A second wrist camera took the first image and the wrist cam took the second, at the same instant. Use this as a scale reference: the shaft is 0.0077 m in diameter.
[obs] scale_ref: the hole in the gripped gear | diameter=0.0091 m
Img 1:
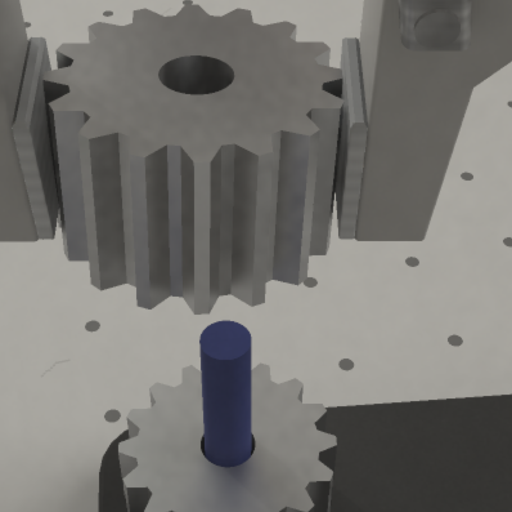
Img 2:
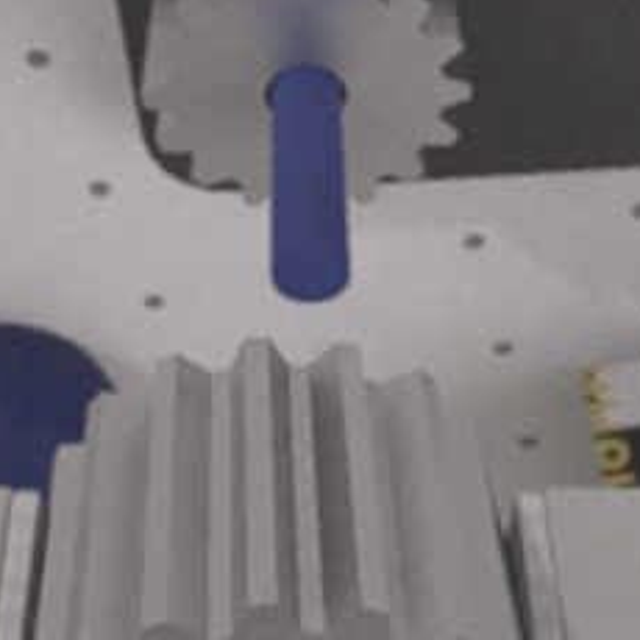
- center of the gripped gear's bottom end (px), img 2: [273, 495]
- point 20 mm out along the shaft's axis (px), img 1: [223, 242]

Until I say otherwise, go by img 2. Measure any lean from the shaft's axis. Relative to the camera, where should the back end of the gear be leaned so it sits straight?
Away from the camera

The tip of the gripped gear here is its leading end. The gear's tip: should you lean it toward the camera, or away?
toward
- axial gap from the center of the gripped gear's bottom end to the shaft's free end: 23.8 mm
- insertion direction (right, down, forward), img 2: [0.00, -0.58, 0.81]
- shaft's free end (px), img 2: [310, 276]
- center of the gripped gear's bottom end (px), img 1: [196, 220]
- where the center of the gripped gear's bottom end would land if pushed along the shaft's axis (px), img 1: [202, 338]
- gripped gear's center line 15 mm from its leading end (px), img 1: [196, 125]
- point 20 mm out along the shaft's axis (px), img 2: [315, 457]
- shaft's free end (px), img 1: [225, 339]
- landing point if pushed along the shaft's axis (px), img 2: [273, 274]

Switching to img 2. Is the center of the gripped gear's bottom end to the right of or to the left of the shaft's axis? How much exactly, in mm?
3.5 mm left

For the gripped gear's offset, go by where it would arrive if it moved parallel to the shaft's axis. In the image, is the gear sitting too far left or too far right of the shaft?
Left
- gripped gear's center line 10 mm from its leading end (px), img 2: [277, 606]

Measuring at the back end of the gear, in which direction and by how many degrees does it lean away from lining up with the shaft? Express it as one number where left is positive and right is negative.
-1.8°

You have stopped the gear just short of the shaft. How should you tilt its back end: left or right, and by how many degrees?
Left, 1.8°

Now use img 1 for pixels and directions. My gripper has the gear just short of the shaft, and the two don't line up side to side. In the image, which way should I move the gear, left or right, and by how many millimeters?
Right, 3.5 mm

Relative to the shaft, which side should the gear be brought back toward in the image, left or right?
Right
